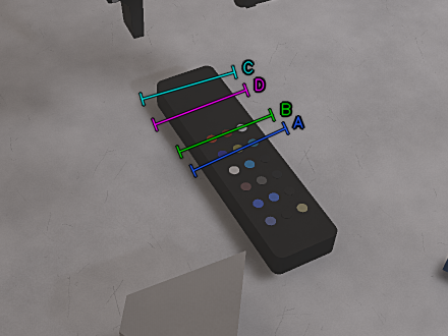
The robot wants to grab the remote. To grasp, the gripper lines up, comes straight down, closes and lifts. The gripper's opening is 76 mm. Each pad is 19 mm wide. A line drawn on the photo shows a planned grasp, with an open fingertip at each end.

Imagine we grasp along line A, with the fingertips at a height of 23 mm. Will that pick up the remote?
No.
